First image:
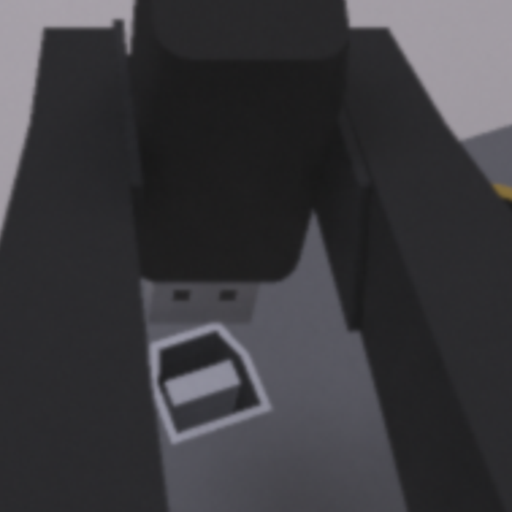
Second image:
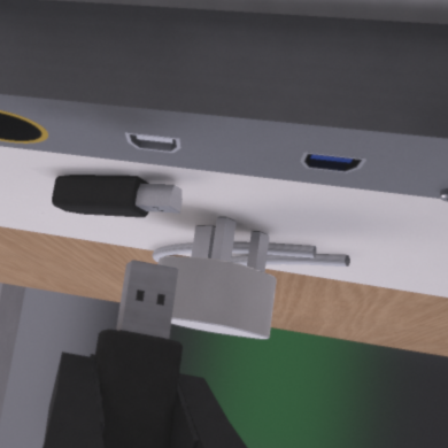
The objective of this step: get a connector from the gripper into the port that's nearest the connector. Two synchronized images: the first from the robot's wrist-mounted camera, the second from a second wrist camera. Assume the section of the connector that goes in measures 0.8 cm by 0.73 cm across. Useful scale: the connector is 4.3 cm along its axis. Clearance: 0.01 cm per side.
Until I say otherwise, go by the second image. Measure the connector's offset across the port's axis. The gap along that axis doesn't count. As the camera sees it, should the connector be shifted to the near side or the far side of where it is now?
the far side

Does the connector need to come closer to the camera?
No.

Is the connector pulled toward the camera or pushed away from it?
pulled

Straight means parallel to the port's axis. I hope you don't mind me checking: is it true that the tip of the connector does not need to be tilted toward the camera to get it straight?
No

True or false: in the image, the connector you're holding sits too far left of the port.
False

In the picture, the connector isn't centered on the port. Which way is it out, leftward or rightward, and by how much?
Rightward, 3 mm

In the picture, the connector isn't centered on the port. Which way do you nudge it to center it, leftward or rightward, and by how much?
Leftward, 3 mm
